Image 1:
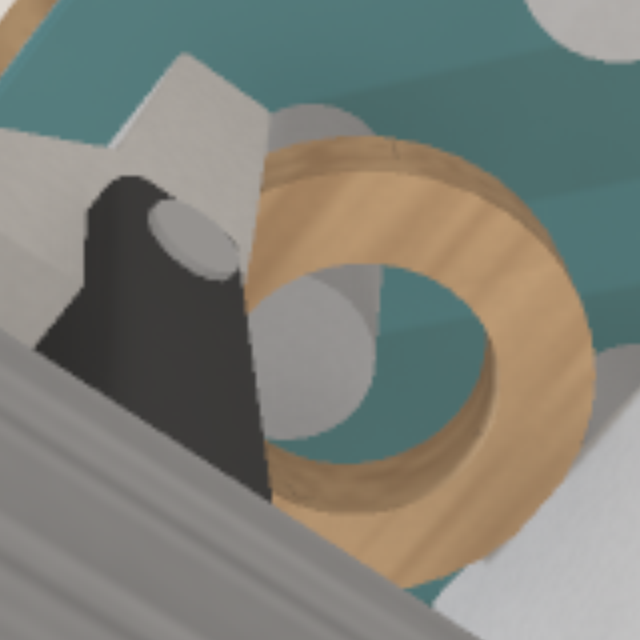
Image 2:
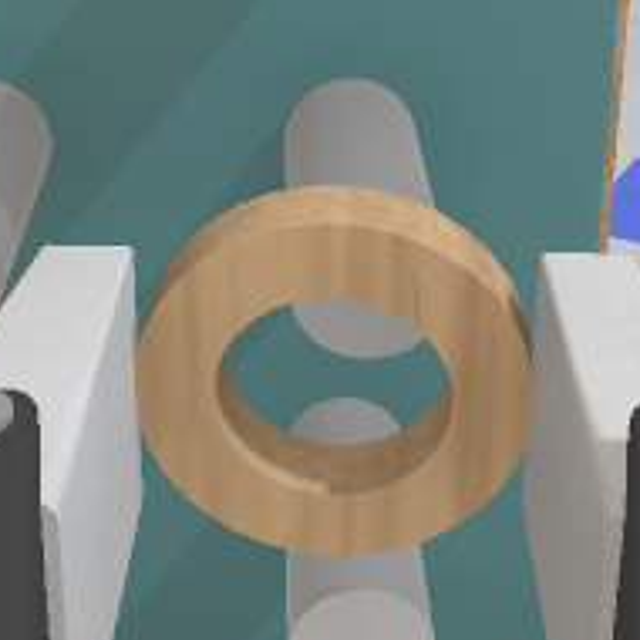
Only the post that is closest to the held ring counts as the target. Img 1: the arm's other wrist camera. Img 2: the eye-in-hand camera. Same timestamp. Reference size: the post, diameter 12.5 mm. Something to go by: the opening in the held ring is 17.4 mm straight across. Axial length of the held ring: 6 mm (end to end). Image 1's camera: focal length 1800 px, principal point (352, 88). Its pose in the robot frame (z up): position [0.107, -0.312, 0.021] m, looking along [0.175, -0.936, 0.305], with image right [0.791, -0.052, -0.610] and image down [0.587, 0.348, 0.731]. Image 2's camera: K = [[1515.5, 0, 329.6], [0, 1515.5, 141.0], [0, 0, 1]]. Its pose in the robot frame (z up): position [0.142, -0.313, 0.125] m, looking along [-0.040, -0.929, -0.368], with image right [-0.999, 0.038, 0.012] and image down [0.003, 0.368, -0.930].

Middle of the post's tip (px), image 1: (280, 357)
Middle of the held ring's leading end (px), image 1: (351, 346)
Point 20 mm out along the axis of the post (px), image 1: (248, 533)
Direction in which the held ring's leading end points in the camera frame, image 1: [-0.08, -0.34, 0.94]
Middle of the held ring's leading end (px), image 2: (337, 352)
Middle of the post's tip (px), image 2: (370, 287)
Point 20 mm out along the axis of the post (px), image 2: (389, 430)
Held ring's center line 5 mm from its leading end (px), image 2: (333, 391)
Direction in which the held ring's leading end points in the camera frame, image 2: [0.06, -0.44, 0.89]
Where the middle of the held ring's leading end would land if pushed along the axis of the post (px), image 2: (336, 339)
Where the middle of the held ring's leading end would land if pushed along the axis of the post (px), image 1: (353, 331)

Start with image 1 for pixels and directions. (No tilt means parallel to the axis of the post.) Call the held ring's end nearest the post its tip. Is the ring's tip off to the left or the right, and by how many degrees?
The left, 7.1°

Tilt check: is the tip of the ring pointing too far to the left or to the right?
left

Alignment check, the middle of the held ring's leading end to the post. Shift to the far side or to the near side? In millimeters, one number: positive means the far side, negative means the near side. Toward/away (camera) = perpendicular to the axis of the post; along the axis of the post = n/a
+2.7

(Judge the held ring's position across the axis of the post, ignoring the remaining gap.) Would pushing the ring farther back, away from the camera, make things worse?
No

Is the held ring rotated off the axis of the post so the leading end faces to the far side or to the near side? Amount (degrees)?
Far side, 1.6°
